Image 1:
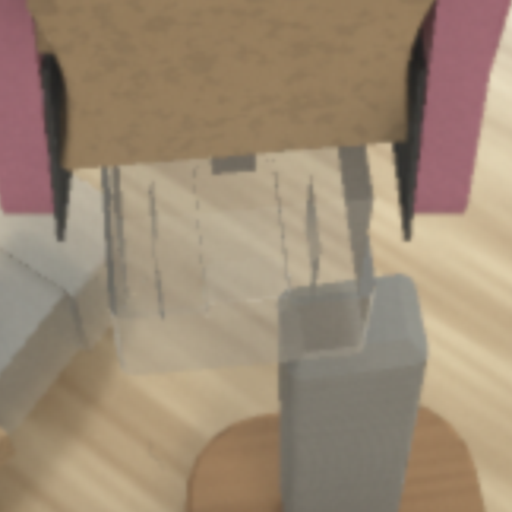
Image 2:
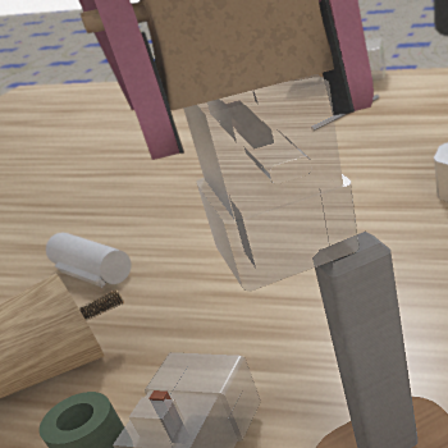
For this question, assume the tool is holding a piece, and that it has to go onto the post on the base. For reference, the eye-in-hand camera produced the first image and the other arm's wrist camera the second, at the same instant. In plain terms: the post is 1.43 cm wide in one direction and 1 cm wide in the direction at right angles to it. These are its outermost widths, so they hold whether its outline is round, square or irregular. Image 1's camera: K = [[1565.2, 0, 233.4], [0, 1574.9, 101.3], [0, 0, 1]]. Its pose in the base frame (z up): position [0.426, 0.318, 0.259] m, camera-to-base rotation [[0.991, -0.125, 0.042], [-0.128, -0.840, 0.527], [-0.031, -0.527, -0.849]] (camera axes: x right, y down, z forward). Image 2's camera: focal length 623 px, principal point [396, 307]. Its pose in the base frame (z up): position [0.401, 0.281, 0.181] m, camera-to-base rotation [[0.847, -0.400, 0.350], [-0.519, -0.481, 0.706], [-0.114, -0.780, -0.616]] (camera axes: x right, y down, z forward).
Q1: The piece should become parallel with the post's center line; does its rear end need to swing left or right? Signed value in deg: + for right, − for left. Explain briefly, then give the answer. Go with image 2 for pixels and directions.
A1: Lower end at [286, 247]
30 mm back along its center line: [254, 101]
If it were straight, that would be at [247, 100]
The difference has a component of 6.7 px right
At about 5.92 px/mm, that's 6.7 / 5.92 = 1.1 mm
Its rear end leans asin(1.1 / 30) = 2° that way, so its lower end points left
Final answer: -2

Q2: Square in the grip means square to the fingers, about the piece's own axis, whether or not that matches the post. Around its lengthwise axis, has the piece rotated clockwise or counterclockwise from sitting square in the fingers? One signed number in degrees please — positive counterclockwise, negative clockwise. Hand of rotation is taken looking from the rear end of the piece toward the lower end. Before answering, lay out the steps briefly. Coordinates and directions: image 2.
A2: Across its lower end, its midline runs from [229, 268] to [340, 228]
Square in the fingers, that would run from [227, 265] to [342, 231]
So it's rolled about 5° counterclockwise
Final answer: 5

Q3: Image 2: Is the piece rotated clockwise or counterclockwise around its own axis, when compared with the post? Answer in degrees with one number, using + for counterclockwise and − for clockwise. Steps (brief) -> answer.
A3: Across its lower end, its midline runs from [229, 268] to [340, 228]
Matched to the post, that would run from [229, 269] to [339, 227]
So it's rolled about 2° clockwise
Final answer: -2

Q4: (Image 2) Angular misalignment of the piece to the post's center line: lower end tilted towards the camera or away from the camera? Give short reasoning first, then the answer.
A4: If it were straight, the piece would be seen about 59° from end-on
It's seen about 57° from end-on
Its rear end leans 59 - 57 = 2° towards the camera, so its lower end points away from the camera
Final answer: away
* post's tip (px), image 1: [352, 317]
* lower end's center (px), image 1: [234, 273]
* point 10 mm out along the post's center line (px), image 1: [356, 273]
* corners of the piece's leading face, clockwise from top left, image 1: [108, 194], [340, 175], [366, 355], [120, 378]
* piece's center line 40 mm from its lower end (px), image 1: [234, 67]
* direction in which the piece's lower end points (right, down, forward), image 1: [0.00, 0.50, 0.87]
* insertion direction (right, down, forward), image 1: [0.03, 0.53, 0.85]
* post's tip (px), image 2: [349, 246]
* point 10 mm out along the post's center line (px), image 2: [341, 202]
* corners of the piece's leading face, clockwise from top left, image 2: [214, 245], [320, 208], [362, 250], [245, 294]
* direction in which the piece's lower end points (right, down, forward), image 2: [0.07, 0.77, 0.63]
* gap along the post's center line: 1.7 mm
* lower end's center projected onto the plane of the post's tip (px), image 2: [288, 254]
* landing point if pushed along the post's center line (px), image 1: [234, 280]
